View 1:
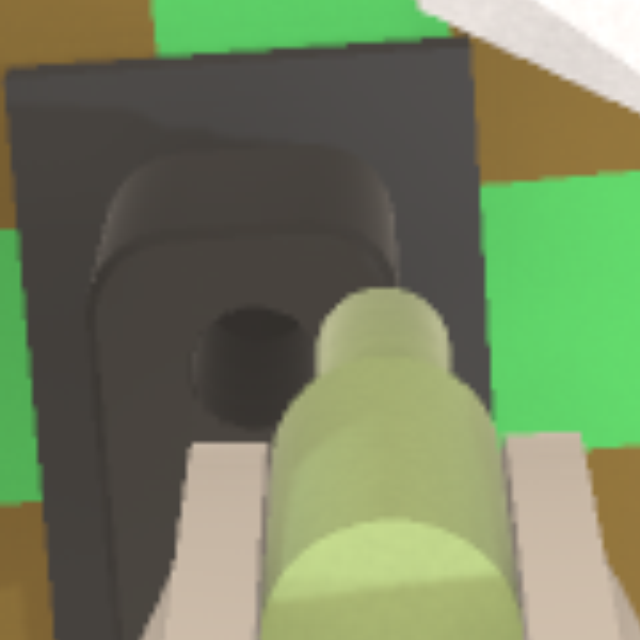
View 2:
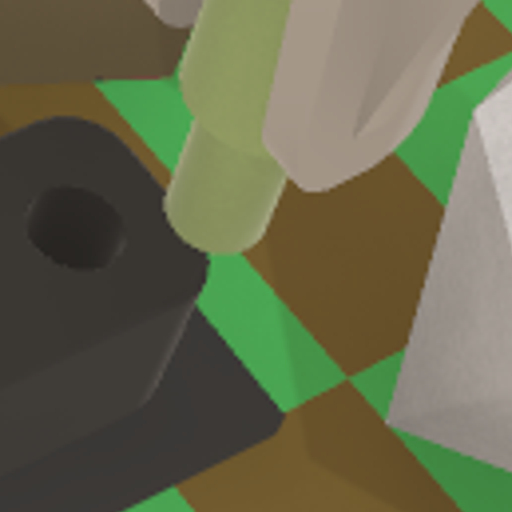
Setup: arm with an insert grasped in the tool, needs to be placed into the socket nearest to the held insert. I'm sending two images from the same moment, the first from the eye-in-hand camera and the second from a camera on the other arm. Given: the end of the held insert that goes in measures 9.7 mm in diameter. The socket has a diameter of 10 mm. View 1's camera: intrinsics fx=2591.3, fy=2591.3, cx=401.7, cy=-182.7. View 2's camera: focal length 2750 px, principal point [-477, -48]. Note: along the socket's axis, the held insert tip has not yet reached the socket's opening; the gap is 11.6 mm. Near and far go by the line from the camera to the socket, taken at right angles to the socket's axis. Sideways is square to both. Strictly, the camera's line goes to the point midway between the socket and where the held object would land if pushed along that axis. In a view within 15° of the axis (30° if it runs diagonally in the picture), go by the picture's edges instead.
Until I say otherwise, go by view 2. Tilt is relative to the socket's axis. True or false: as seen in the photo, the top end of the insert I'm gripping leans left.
True
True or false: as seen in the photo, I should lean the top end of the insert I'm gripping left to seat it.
False
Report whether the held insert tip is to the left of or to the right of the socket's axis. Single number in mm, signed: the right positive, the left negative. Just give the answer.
12
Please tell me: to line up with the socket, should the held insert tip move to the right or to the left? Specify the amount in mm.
left, 12 mm
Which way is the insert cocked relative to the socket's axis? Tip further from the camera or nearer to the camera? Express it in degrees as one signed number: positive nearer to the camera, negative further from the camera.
-1.2
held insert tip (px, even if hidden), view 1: [383, 346]
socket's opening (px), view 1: [254, 369]
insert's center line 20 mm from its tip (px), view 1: [386, 469]
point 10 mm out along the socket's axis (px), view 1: [251, 419]
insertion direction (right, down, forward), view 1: [-0.03, -0.17, 0.99]
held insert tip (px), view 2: [214, 213]
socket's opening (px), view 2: [75, 226]
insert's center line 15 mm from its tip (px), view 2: [252, 117]
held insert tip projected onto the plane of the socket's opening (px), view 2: [182, 283]
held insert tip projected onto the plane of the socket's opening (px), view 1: [379, 291]
